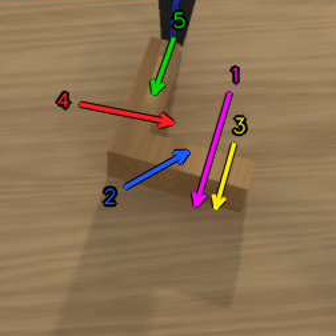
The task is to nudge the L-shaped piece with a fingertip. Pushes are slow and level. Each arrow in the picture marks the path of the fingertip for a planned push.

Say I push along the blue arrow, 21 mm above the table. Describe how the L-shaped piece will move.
It slides, and turns counterclockwise by about 15° (seen from above).
